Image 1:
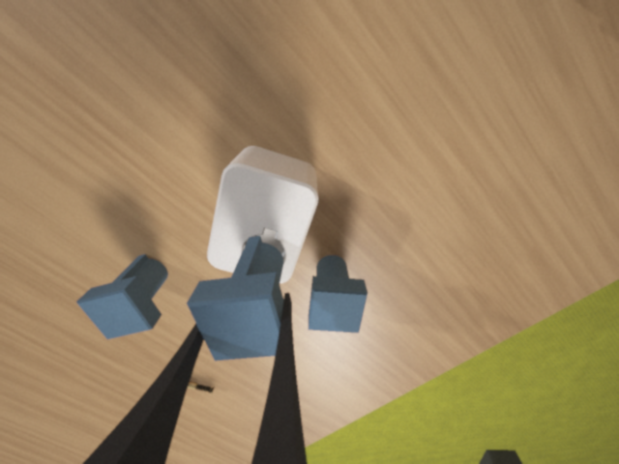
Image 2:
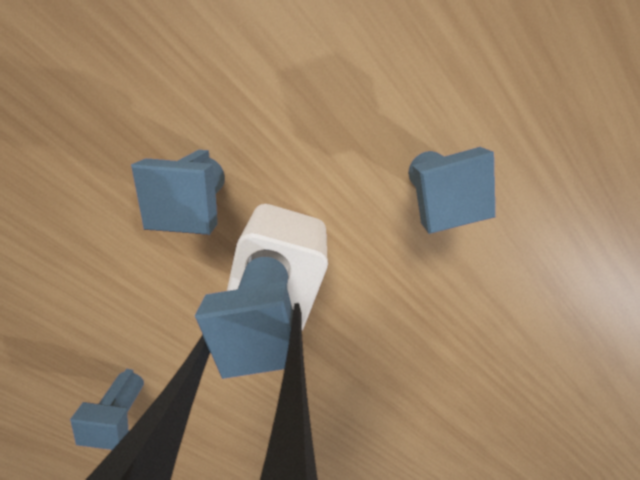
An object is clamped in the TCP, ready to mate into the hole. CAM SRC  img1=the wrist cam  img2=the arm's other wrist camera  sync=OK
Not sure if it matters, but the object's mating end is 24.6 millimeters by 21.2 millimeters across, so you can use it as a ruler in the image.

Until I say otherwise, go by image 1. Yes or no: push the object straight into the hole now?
No. Tilt the object's rear end 3 degrees nearer to the camera, pivoting on its tip. Roll it 27 degrees clockwise, as seen from its rear end. Then guide it straight in.
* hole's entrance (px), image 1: (263, 254)
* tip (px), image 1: (262, 260)
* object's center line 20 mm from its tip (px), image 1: (253, 287)
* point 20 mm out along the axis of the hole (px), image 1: (257, 277)
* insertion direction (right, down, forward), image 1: [0.00, -0.45, 0.89]
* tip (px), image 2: (266, 276)
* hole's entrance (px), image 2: (268, 269)
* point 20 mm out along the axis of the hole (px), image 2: (261, 294)
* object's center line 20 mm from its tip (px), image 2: (260, 301)
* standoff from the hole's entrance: 6.1 mm
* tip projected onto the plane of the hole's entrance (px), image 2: (267, 269)
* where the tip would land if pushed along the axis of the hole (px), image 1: (263, 254)
